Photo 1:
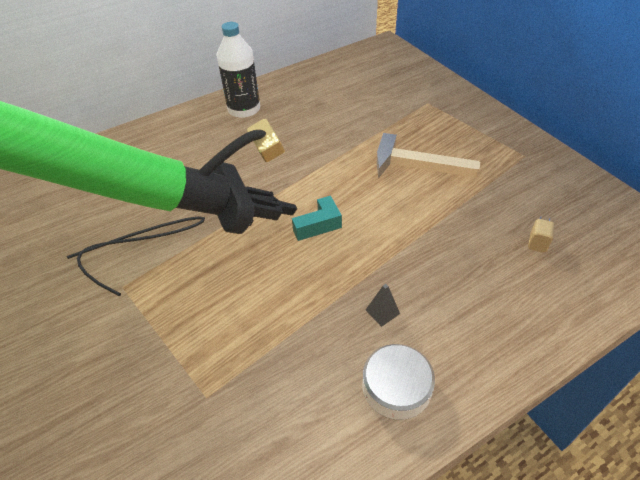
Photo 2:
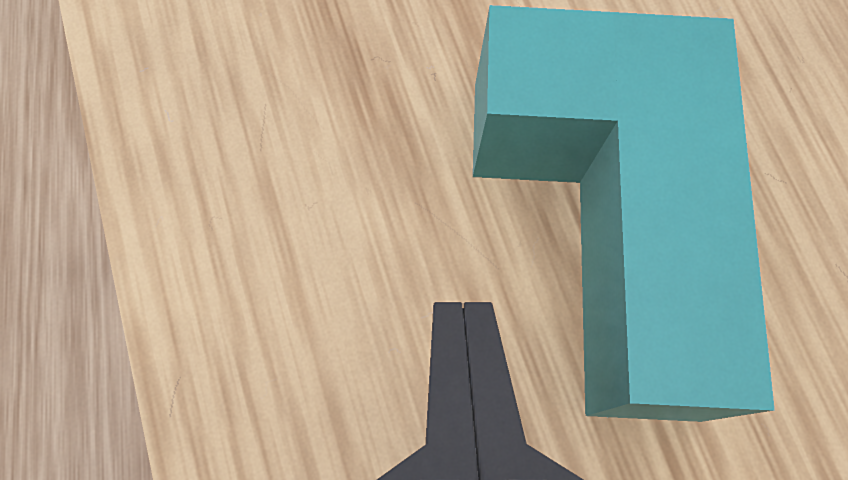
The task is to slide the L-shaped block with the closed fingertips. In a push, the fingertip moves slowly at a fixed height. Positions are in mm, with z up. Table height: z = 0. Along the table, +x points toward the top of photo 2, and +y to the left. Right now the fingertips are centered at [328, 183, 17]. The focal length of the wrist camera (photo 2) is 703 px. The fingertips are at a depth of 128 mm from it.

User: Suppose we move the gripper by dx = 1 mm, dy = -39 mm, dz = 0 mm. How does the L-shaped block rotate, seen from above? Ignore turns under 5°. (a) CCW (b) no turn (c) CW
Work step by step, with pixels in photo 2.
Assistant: The push goes from [460, 333] to [672, 328].
In photo 2, it goes mostly right.
The center of mass is at [627, 190]. Projected to the push's height, it's at [631, 185].
The push's line passes below the center of mass.
Pushing right, below the center of mass, turns it counterclockwise.
Answer: a
